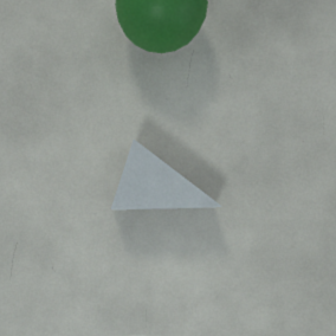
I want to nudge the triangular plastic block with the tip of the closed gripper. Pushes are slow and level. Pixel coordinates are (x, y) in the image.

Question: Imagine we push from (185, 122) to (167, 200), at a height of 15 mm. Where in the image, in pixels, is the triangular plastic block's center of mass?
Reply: (154, 186)

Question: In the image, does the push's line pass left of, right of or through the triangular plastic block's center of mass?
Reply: Right of it

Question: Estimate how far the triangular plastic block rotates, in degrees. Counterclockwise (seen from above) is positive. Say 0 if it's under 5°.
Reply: -37
